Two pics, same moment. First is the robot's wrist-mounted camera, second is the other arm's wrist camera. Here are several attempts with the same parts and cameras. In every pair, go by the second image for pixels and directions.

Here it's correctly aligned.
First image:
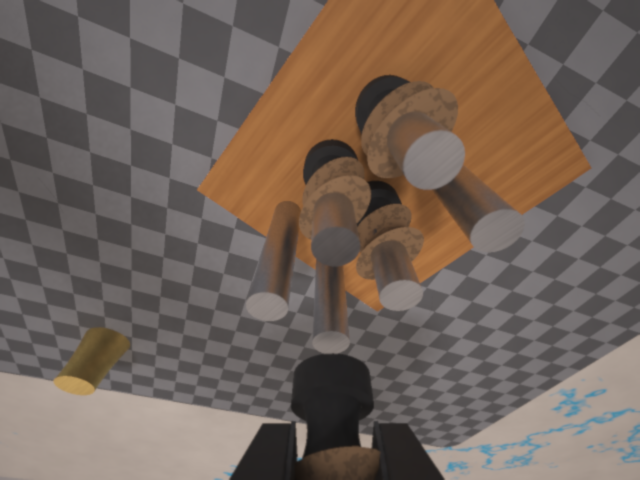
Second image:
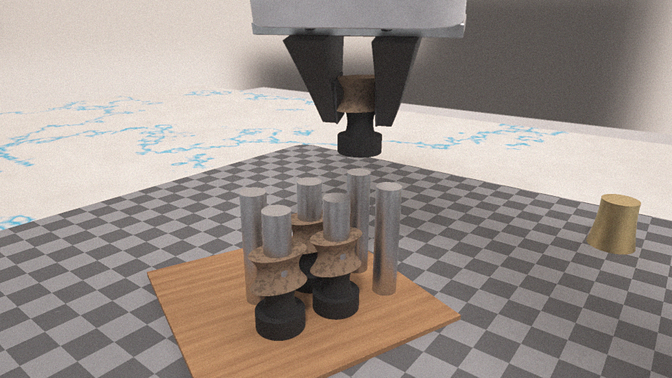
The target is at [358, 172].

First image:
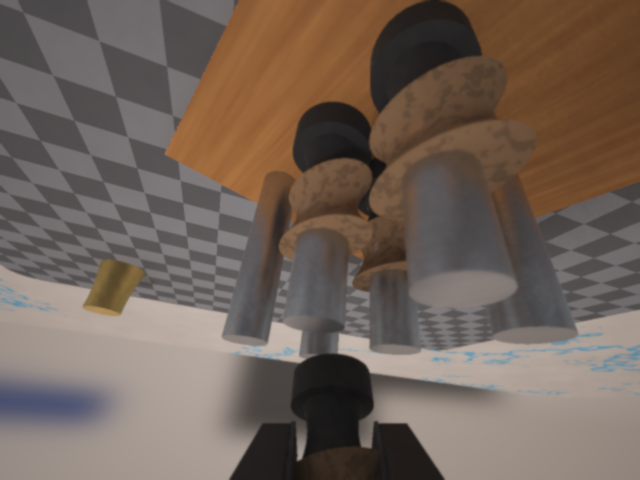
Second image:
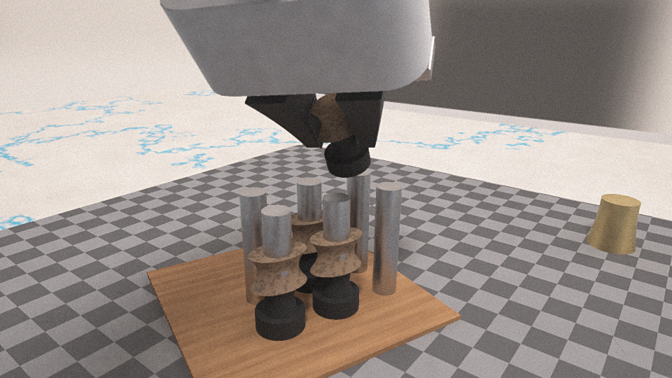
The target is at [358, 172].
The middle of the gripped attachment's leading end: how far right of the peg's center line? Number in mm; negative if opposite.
-5.3
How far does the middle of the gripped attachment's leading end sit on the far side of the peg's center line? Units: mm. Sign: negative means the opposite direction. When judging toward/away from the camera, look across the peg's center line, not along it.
-1.6
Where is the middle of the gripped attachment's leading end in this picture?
[349, 163]

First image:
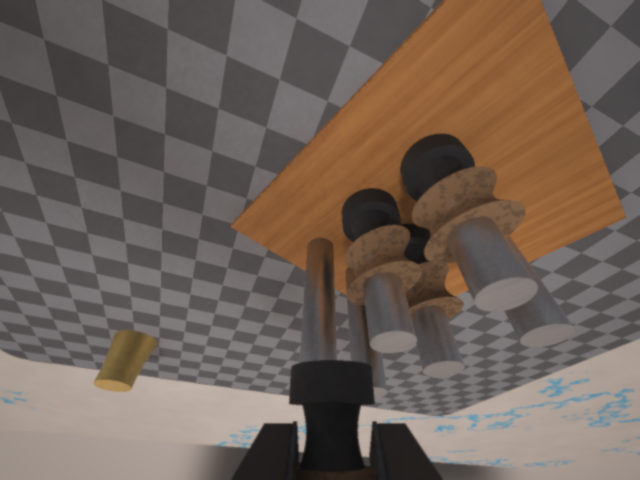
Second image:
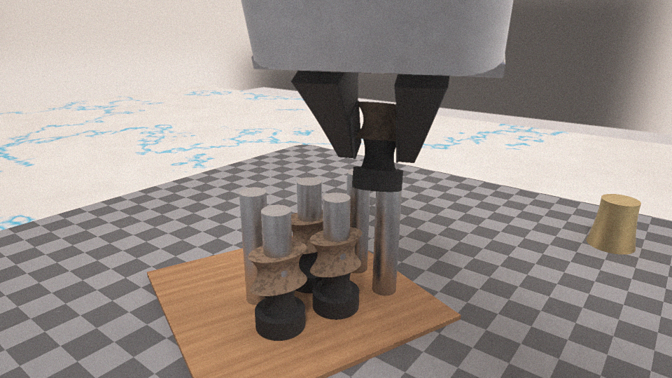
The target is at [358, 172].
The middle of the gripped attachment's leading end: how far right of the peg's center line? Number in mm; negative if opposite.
9.1
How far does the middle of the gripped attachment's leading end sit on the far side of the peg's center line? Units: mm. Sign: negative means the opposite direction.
-32.9
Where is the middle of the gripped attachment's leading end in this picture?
[376, 188]

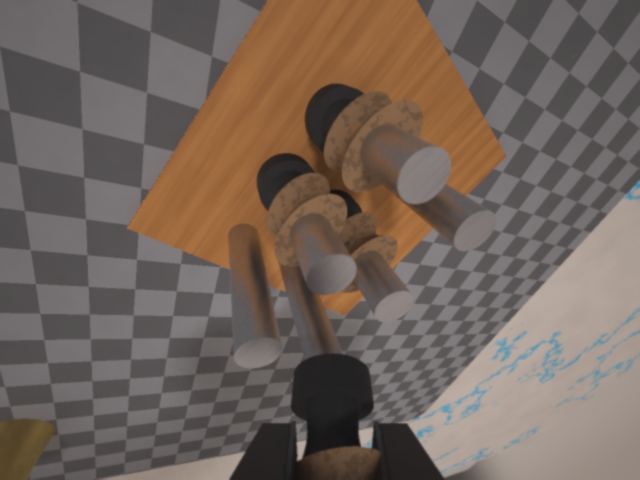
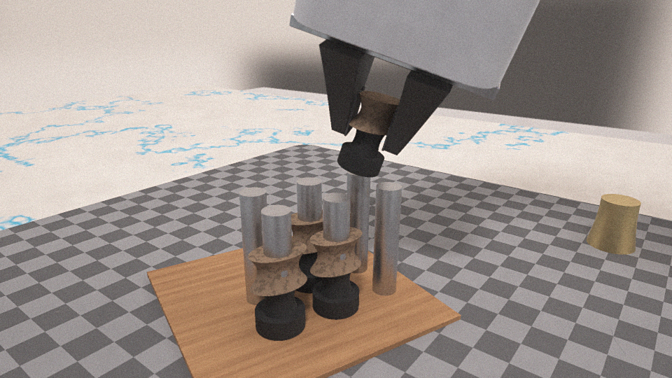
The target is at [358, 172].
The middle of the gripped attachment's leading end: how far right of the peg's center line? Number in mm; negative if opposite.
-0.6
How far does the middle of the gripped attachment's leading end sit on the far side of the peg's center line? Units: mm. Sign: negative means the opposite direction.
-2.5
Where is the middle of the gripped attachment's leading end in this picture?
[357, 167]

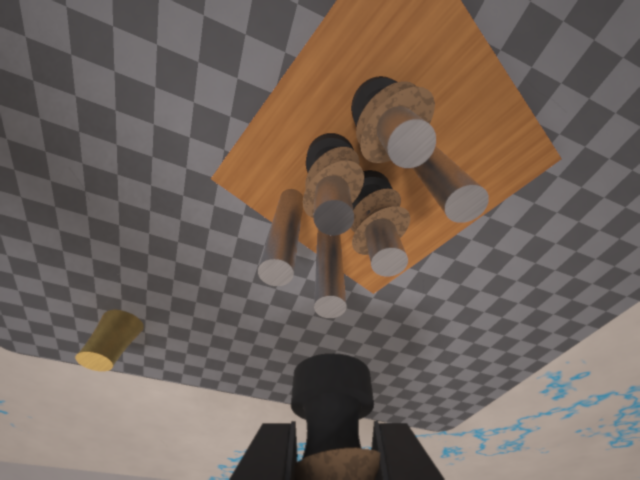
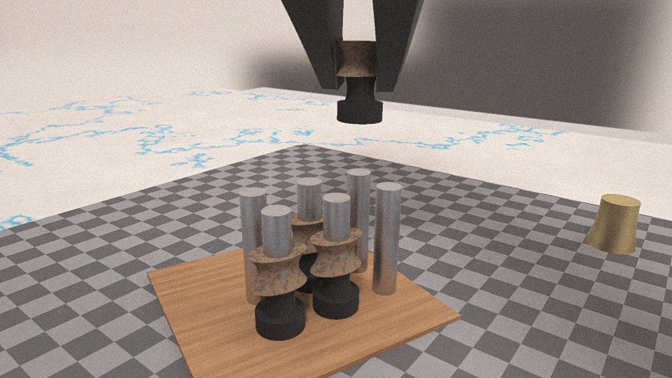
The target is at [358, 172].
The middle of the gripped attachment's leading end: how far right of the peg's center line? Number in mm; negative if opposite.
-0.4
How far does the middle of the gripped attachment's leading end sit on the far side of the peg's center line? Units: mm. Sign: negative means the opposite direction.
-1.6
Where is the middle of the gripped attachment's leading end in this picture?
[359, 120]

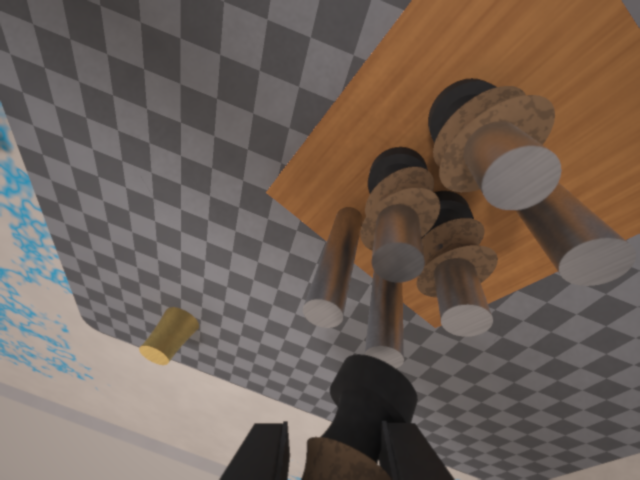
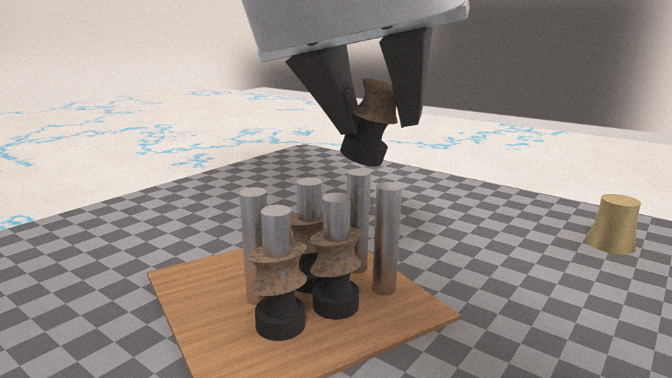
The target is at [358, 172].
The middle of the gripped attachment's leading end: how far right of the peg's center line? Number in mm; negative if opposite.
0.9
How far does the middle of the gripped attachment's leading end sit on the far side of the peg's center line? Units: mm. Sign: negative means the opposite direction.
-2.1
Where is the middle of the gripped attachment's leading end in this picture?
[360, 156]
